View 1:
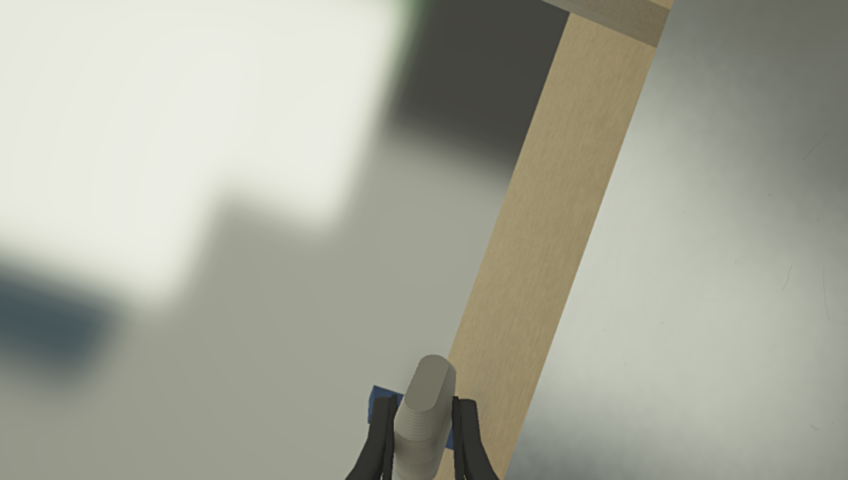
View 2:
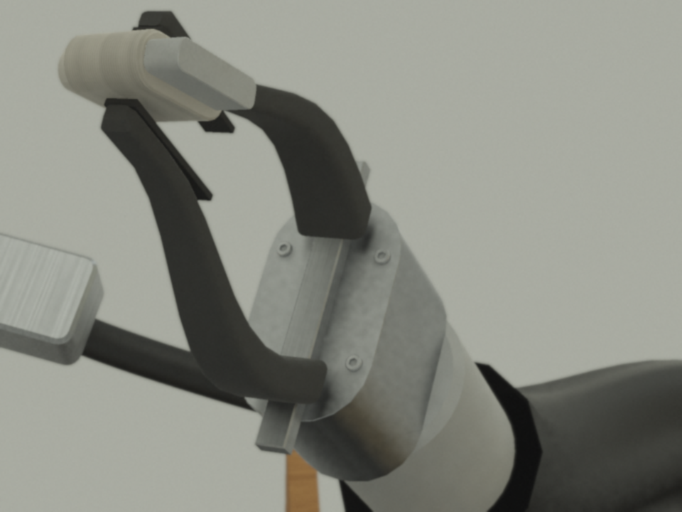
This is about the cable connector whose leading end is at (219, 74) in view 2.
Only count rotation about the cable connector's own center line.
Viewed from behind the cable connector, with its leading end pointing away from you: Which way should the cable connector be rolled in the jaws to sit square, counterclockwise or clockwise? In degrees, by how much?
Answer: counterclockwise, 15°

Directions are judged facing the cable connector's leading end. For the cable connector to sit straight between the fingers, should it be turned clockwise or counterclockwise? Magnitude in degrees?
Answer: clockwise, 15°

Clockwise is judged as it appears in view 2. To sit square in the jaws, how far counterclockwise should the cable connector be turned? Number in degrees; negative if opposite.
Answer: -15

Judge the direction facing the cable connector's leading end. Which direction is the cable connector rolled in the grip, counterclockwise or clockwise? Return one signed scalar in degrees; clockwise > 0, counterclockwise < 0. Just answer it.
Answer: -15
